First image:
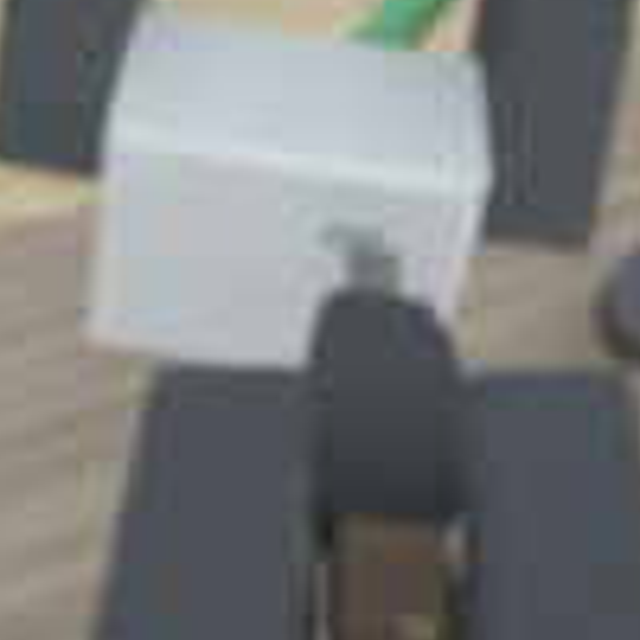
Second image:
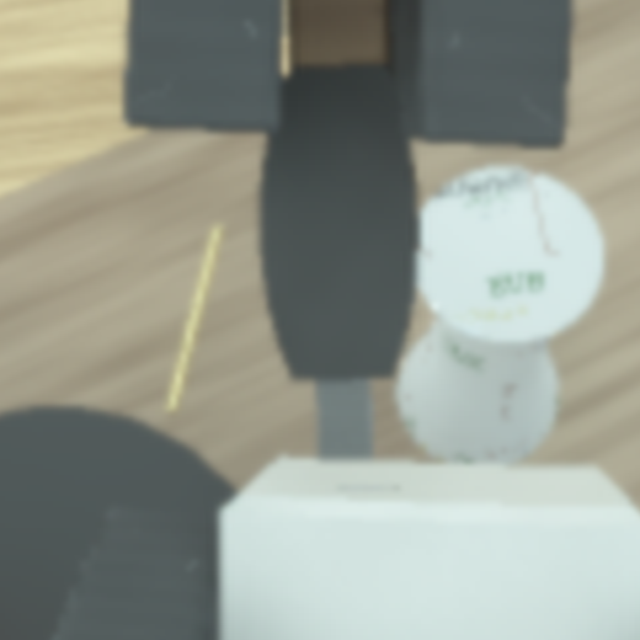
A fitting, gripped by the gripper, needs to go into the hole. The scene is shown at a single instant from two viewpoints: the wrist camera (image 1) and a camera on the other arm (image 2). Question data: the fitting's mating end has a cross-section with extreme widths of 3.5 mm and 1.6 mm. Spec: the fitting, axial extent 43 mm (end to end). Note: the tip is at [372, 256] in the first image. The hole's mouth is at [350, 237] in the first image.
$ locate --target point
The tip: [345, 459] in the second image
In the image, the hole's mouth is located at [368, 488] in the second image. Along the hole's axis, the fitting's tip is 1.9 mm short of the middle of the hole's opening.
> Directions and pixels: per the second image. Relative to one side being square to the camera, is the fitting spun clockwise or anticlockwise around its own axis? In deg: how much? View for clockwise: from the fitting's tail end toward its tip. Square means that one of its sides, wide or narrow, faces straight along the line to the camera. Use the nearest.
Hard to tell from this view: somewhere between 14° clockwise and 32° anticlockwise. I'd look again from closer, or from another side.

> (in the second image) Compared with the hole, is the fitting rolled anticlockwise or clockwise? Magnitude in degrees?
Can't tell exactly from this view: somewhere between 31° clockwise and 8° anticlockwise. A closer look or another angle would help.

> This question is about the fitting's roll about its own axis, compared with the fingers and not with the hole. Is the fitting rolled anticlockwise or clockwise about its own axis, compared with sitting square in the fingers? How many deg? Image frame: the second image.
Hard to tell from this view: somewhere between 42° clockwise and 3° clockwise. A closer look or another angle would help.

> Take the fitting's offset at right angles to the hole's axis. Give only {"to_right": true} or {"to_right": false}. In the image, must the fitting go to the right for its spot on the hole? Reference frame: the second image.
{"to_right": true}

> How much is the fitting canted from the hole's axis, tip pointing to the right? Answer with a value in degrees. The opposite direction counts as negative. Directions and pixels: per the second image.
3

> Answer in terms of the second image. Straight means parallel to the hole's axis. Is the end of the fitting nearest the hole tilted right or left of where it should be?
right
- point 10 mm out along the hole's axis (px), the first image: [346, 336]
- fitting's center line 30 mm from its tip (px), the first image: [391, 615]
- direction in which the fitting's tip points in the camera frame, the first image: [-0.04, -0.52, 0.86]
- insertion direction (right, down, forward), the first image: [0.01, -0.51, 0.86]
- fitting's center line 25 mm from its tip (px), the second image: [339, 77]
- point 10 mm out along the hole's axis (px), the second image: [372, 335]
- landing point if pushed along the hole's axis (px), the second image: [344, 487]
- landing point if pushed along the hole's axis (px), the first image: [372, 239]
